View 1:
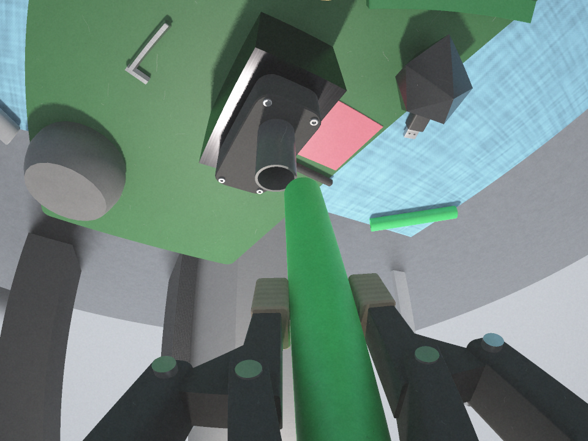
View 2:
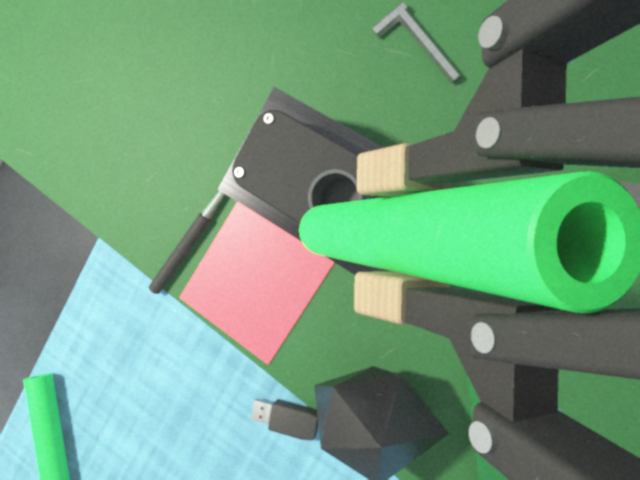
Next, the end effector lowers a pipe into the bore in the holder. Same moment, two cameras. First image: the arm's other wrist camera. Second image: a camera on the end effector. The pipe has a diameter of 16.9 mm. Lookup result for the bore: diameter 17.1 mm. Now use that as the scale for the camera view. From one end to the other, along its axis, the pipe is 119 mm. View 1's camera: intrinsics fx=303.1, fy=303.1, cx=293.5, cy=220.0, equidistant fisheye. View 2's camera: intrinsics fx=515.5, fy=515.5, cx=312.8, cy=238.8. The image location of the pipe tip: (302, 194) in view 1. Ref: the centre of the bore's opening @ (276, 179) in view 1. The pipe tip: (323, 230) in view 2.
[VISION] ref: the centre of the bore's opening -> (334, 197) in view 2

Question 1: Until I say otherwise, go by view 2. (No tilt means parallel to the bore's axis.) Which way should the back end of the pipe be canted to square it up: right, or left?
It should be canted left.
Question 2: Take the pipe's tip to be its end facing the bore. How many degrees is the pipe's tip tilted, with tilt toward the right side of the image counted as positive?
-29°
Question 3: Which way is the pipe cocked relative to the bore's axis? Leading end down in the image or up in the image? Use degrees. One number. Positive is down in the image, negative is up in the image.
-1
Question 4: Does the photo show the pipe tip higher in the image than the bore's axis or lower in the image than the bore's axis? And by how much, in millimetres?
Lower, 12.0 mm
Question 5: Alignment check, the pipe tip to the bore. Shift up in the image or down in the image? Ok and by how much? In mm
Up, 12.0 mm
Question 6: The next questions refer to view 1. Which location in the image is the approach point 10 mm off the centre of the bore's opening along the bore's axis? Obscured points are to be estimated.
(276, 196)
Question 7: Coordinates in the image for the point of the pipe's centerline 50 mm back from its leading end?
(314, 261)
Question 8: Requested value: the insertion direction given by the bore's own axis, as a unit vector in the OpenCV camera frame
[-0.04, -0.85, 0.53]
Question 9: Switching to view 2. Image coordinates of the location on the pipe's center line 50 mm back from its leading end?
(377, 232)
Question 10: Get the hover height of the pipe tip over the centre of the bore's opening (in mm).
8.3 mm
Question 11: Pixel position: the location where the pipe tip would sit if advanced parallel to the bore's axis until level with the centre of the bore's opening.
(329, 230)
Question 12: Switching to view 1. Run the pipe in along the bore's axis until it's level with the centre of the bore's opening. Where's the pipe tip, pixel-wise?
(301, 180)
